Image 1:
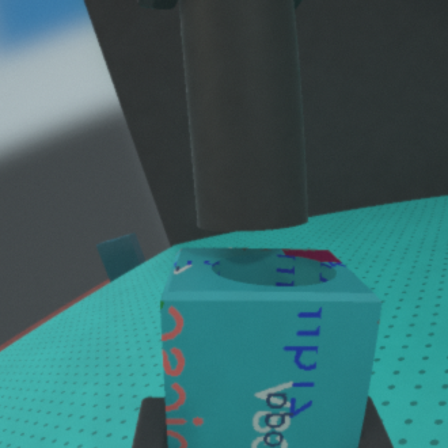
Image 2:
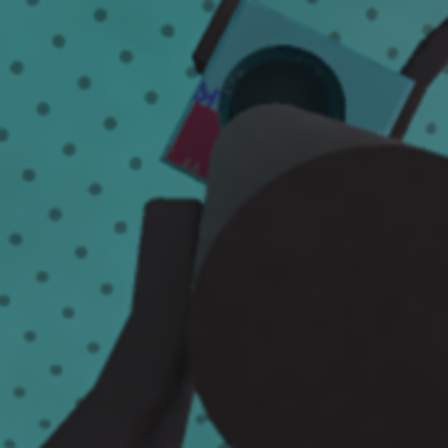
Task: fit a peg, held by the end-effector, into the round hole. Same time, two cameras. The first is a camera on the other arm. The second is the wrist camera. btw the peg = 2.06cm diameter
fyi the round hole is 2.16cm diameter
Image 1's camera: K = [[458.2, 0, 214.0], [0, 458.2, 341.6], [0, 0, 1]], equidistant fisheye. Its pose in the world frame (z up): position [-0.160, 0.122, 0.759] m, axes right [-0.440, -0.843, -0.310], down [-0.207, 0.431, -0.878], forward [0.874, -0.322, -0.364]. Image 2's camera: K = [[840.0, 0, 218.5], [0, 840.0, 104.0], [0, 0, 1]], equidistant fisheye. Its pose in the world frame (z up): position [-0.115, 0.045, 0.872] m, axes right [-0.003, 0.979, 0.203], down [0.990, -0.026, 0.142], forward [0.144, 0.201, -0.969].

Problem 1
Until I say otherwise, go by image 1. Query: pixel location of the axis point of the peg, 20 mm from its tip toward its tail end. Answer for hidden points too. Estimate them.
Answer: (245, 115)
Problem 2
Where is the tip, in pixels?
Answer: (252, 222)
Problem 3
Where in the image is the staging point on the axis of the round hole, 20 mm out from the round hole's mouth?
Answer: (277, 151)
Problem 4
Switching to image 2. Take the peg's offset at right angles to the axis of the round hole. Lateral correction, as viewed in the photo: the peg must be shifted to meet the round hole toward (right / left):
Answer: Right
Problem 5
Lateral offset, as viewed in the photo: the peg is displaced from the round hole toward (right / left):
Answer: Left
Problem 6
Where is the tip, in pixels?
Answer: (273, 168)
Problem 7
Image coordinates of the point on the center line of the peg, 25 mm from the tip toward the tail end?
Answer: (285, 187)
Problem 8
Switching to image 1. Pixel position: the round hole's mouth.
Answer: (274, 268)
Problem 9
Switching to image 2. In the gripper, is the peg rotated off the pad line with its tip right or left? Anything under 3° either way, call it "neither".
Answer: neither
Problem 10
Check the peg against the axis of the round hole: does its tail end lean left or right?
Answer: Right
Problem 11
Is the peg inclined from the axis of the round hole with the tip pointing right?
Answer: No
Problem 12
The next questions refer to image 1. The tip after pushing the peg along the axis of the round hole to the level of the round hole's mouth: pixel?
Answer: (252, 256)
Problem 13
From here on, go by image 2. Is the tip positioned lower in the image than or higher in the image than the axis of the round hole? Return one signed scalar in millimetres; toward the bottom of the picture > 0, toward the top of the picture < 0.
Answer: +9.5
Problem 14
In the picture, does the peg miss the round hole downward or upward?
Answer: It misses downward in the picture.
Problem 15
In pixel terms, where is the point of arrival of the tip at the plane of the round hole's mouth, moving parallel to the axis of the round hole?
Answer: (273, 166)
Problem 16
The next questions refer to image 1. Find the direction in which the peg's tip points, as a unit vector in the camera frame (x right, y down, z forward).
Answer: [0.08, 0.92, 0.39]
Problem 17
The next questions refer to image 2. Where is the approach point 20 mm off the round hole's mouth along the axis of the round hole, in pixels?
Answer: (283, 107)
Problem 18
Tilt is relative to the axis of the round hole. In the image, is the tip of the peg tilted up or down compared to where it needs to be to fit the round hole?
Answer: up
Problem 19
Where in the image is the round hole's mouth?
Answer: (282, 109)
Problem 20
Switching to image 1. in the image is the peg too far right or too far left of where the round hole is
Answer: too far left
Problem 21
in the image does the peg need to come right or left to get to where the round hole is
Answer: right
